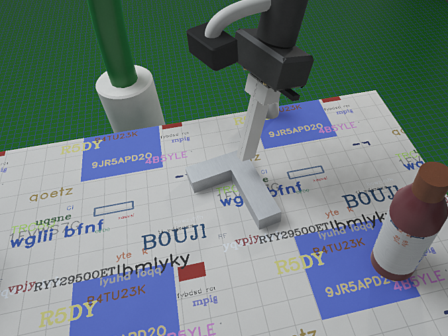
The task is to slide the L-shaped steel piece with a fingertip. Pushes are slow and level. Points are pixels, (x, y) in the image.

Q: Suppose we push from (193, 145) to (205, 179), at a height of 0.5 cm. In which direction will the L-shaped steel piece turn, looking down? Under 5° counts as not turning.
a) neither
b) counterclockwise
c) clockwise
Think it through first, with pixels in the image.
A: In the image, it goes mostly down.
The center of mass is at (237, 182).
The push's line passes left of the center of mass.
Pushing down, left of the center of mass, turns it counterclockwise.
Answer: b
